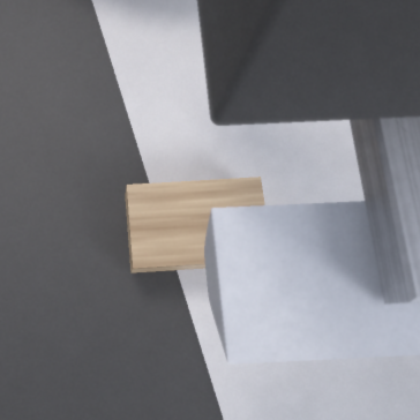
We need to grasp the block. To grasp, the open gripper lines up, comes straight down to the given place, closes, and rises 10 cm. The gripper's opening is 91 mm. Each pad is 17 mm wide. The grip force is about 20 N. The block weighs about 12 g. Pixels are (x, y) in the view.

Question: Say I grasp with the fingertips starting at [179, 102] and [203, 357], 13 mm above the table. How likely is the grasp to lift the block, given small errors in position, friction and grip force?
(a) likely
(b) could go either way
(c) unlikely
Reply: b
